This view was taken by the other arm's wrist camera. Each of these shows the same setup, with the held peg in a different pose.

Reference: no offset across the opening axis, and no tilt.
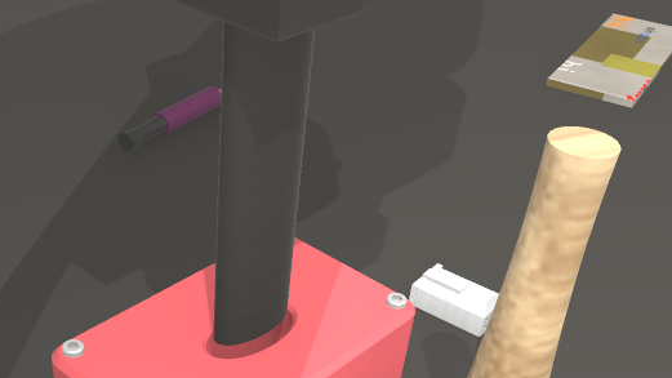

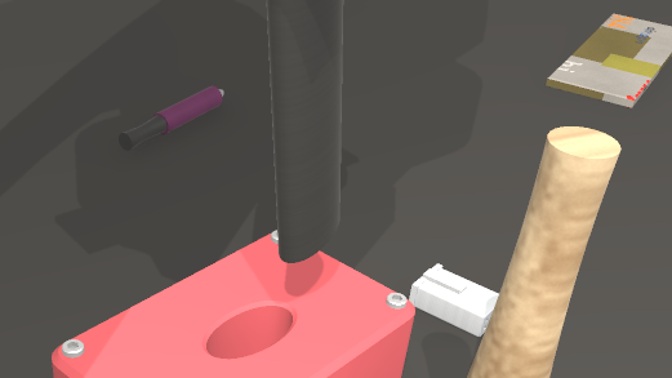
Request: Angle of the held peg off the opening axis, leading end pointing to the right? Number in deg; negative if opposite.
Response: 6

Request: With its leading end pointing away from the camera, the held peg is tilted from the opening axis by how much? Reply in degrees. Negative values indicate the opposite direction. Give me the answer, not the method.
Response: 7

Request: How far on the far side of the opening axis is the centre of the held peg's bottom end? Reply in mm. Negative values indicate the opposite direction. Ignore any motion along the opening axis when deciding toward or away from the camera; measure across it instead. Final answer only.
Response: 12.1

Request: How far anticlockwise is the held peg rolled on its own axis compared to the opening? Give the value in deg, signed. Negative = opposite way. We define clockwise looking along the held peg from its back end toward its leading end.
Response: 13
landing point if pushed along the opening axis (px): (301, 303)

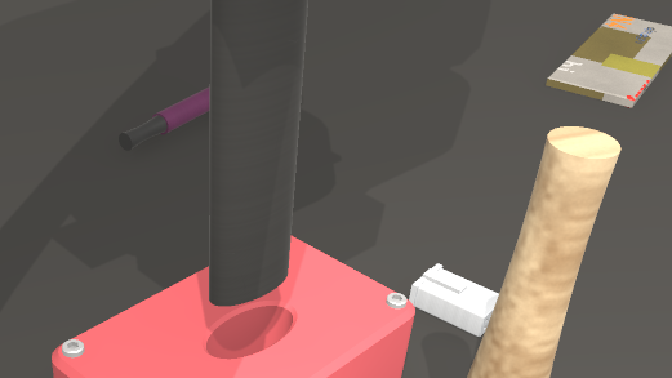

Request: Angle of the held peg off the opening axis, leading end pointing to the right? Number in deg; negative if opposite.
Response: 1

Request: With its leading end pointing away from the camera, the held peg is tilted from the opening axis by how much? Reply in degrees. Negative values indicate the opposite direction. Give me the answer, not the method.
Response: 0

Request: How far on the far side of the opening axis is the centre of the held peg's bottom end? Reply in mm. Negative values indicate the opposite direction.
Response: 0.2

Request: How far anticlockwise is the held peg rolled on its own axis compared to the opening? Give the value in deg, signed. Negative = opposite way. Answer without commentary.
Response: -3
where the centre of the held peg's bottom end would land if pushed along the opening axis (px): (246, 327)
